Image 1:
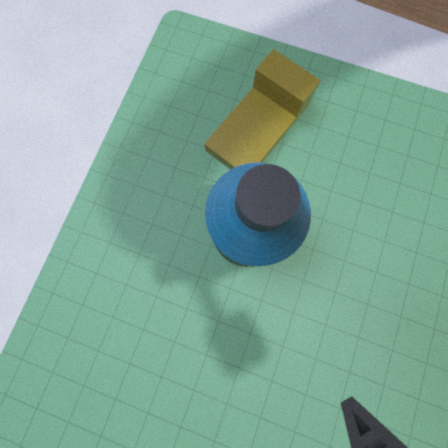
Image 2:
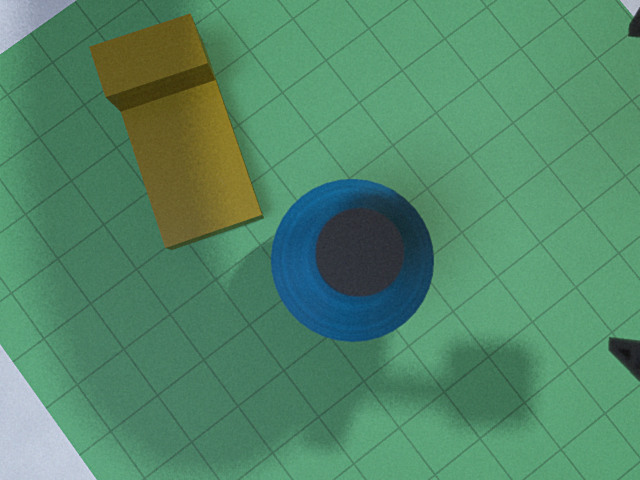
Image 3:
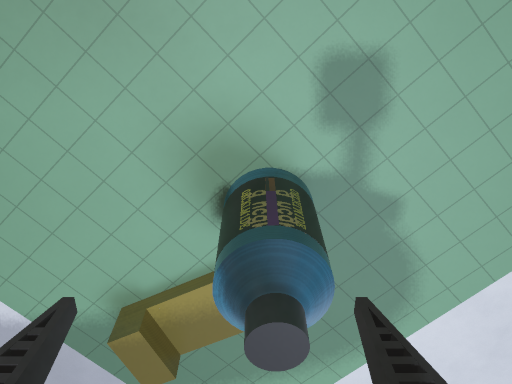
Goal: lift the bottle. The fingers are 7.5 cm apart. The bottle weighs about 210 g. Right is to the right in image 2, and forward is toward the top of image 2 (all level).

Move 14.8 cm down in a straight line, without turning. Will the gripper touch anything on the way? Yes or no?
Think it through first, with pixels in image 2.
Path of the gripper's tip: (629, 184) to (473, 240)
Height above the table: 17.1 cm to 2.2 cm
Nothing is in the way.
Answer: No
